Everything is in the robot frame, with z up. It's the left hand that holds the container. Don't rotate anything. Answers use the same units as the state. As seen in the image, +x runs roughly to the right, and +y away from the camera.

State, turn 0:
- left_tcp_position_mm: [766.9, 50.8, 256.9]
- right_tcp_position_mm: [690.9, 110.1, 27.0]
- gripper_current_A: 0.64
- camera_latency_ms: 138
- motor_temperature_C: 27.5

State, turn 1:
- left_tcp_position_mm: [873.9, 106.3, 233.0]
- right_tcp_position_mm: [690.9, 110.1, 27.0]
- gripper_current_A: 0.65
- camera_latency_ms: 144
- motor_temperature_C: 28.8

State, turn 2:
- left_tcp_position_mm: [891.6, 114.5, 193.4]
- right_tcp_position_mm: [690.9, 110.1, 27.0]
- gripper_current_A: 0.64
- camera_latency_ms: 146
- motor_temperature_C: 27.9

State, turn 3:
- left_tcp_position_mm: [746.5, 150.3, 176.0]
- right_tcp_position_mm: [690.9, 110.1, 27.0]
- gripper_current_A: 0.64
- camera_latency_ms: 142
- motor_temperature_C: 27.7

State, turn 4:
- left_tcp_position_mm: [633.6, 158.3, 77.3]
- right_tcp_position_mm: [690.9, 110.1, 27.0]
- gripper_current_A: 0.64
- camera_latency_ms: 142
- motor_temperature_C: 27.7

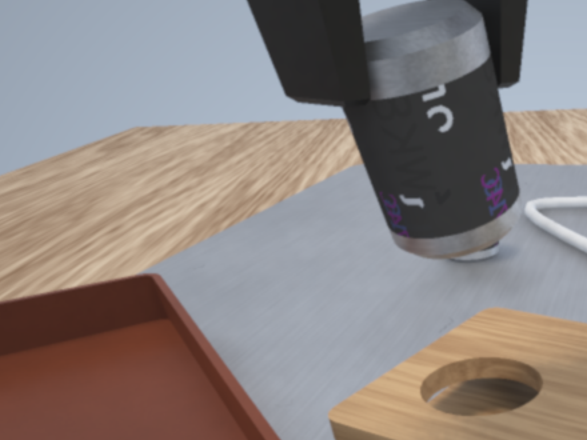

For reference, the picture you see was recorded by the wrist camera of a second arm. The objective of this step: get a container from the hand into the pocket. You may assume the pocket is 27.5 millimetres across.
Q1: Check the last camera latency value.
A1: 142 ms

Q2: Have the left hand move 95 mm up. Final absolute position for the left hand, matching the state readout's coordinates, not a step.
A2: [633.6, 158.3, 172.3]

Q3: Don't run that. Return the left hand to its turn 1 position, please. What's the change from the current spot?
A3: [240.3, -52.0, 155.7]
